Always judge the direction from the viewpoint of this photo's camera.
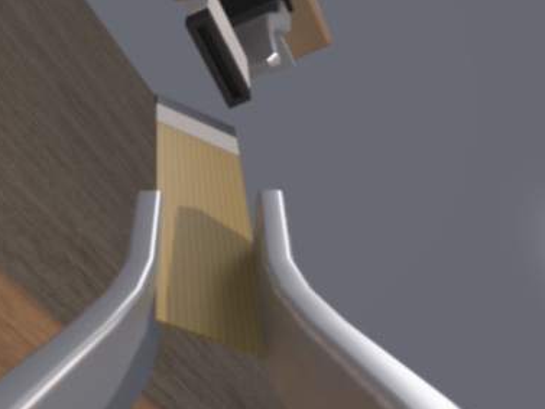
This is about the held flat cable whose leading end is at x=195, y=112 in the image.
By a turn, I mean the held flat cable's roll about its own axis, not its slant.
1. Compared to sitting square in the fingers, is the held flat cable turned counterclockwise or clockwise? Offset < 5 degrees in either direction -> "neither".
Clockwise
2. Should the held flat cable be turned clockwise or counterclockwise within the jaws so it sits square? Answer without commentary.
Counterclockwise
